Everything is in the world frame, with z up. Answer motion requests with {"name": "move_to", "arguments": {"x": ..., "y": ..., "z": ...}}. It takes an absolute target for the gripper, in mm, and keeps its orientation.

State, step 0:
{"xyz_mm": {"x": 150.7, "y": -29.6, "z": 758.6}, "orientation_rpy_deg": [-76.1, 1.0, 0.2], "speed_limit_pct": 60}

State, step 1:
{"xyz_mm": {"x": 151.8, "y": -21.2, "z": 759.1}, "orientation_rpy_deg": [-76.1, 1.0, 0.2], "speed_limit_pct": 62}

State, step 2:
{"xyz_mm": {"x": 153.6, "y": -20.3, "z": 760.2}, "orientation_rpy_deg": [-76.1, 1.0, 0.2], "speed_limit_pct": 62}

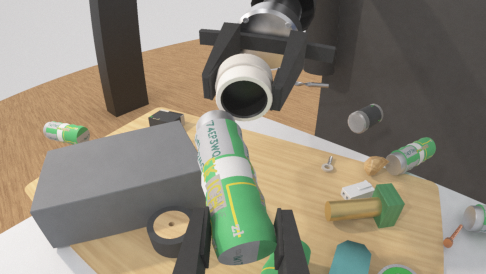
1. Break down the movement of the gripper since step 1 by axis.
{"x": 1.8, "y": 0.9, "z": 1.1}
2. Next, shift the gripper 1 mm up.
{"name": "move_to", "arguments": {"x": 153.6, "y": -20.3, "z": 761.2}}
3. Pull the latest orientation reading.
[-76.1, 1.0, 0.2]
